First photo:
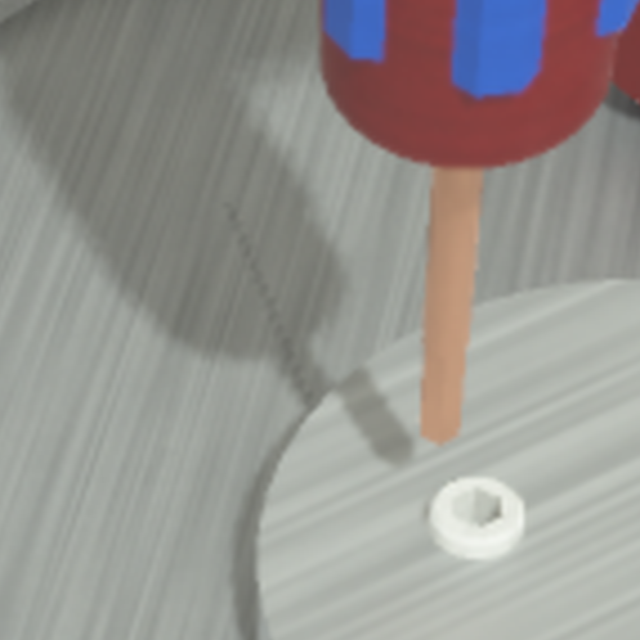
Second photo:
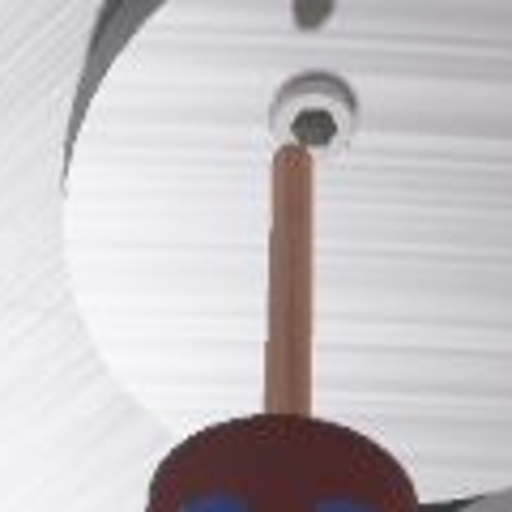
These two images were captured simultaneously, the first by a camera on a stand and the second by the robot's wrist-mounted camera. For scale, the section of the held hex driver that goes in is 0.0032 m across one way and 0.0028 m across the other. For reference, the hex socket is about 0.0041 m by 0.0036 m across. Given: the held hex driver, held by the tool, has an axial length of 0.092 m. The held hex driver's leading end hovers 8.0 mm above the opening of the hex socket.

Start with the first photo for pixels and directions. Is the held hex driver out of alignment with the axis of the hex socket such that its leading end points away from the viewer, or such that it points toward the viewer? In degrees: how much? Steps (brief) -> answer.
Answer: Leading end at (439,428)
30 mm back along its center line: (460,134)
If it were straight, that would be at (459,69)
The difference has a component of 58.0 px toward the viewer
At about 10.2 px/mm, that's 58.0 / 10.2 = 5.7 mm
Its rear end leans asin(5.7 / 30) = 11° that way, so its leading end points away from the viewer
So: away, 11 degrees
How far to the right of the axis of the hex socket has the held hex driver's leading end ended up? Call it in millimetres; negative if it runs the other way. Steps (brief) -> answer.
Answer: Leading end at (439,428), hex socket at (477,507)
Gap along the axis ≈ 8.0 mm
Pushed straight in, it lands at (434,508)
Its miss has a component of 42.3 px to the left
Scale that way ≈ 13.68 px/mm
Offset = 42.3 / 13.68 = 3.1 mm
So: -3.1
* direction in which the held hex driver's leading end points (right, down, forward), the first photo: [0.04, 0.44, 0.90]
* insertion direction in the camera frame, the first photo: [0.03, 0.60, 0.80]
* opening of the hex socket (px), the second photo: (313,128)
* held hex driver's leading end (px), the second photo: (293,156)
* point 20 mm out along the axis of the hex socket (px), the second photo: (346,256)
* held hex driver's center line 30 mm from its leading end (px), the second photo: (285,433)
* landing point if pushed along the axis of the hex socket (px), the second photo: (282,109)
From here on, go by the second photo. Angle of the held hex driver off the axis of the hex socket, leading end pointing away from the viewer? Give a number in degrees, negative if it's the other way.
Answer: -7
